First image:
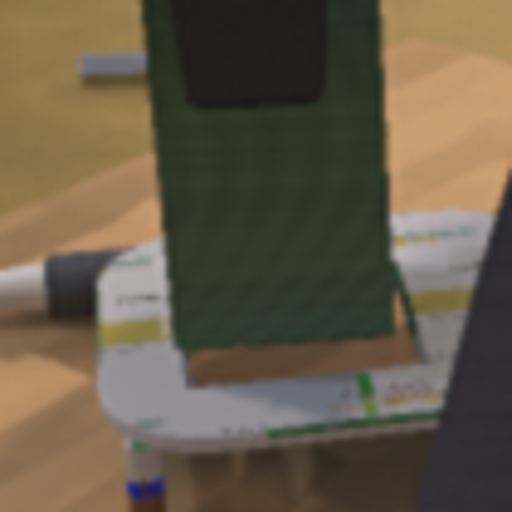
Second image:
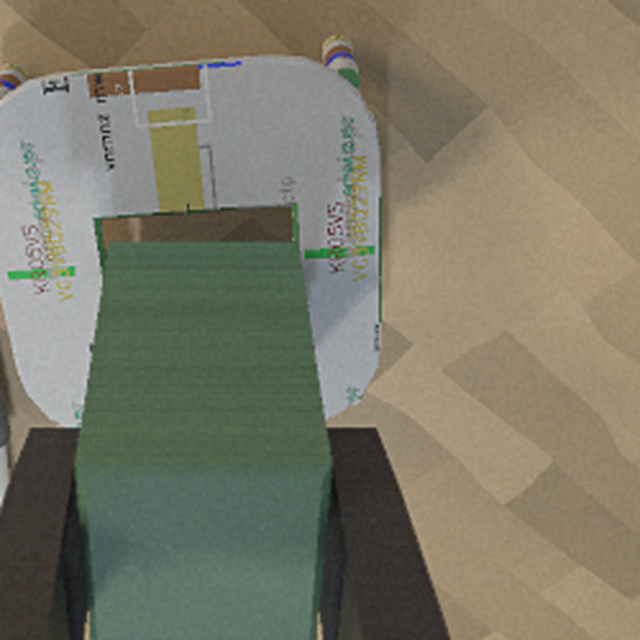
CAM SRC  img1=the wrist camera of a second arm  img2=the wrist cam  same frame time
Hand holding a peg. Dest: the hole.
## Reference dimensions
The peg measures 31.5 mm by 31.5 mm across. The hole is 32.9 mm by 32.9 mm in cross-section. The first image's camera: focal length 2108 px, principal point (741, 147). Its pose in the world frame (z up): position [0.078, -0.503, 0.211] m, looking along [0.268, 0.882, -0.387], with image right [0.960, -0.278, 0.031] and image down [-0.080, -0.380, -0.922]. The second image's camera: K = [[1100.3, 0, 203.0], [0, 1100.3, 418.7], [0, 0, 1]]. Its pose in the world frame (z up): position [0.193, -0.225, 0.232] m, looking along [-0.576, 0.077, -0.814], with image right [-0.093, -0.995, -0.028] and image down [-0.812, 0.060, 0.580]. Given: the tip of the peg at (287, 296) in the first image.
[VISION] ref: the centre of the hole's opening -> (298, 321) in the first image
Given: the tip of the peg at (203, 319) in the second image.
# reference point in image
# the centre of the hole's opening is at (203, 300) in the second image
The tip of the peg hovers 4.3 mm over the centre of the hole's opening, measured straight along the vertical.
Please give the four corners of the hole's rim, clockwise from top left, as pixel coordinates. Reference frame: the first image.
(182, 284), (392, 264), (422, 361), (192, 386)
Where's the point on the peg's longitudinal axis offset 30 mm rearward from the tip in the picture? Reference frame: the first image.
(274, 113)
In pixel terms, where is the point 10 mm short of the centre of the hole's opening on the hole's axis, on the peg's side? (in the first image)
(294, 262)
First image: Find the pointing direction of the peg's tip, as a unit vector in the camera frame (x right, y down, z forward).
[-0.03, 0.91, 0.41]
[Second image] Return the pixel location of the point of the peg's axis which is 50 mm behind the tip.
(203, 505)
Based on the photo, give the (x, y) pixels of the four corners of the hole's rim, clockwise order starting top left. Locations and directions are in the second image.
(98, 222), (292, 208), (300, 371), (124, 382)
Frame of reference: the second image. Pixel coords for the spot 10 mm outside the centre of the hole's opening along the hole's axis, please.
(202, 329)
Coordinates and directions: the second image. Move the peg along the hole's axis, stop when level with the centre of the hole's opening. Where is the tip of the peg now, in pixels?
(204, 307)
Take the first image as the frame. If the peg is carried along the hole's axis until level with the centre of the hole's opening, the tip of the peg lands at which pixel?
(288, 322)
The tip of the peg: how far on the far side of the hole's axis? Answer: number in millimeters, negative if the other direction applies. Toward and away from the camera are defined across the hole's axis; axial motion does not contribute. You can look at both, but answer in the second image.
1.4
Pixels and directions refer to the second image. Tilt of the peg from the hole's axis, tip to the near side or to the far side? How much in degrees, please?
0°
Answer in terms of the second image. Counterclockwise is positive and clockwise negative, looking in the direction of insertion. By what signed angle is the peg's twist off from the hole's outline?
-5°
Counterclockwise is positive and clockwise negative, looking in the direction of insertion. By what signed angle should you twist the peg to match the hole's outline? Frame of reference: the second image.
+5°
